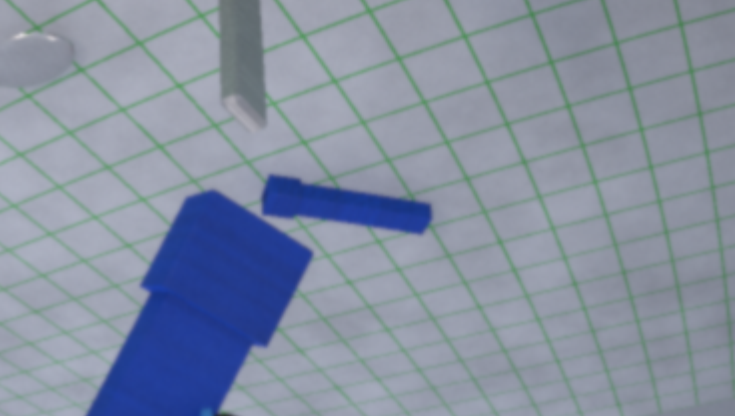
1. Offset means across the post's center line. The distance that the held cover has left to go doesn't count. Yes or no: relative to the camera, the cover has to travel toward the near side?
No
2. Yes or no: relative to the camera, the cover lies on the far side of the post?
No
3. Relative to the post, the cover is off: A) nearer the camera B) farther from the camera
A
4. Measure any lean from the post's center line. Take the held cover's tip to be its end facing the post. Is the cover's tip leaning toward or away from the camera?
It's leaning toward the camera.
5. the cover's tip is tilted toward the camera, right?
yes
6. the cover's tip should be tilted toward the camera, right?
no
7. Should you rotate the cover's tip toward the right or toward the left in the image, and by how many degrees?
Toward the left, 27°
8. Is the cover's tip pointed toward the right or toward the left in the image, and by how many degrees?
Toward the right, 27°
